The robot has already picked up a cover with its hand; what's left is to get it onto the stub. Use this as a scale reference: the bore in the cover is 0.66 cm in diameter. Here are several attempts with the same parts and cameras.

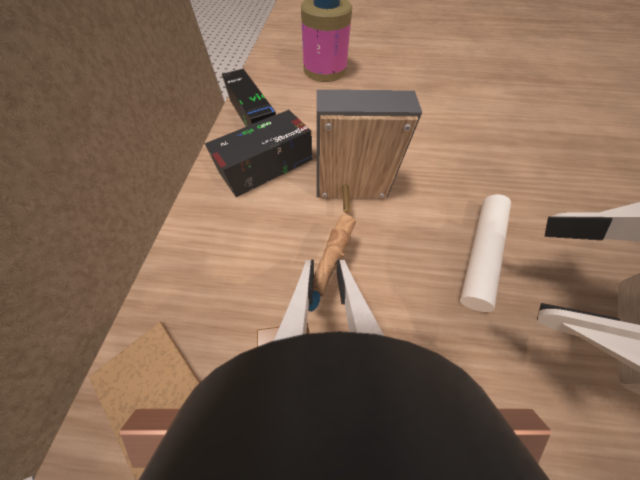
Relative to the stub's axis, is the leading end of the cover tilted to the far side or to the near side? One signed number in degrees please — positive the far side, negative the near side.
4
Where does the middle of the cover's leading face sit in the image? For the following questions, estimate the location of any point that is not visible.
[347, 220]
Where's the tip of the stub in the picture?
[347, 212]

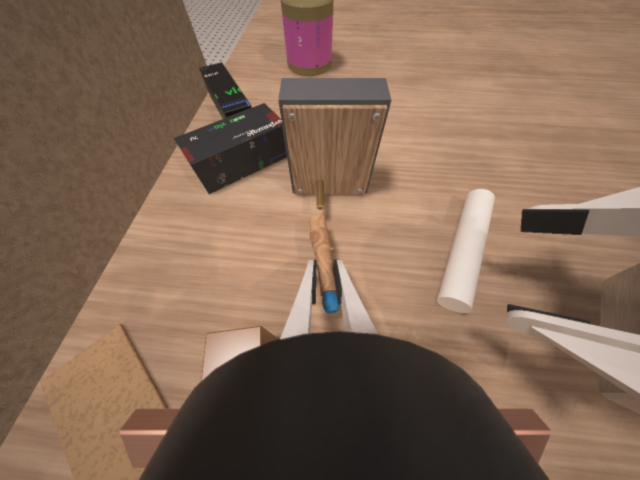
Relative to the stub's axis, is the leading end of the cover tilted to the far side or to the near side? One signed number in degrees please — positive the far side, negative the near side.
5
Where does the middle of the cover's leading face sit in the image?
[317, 219]
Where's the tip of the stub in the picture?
[320, 208]
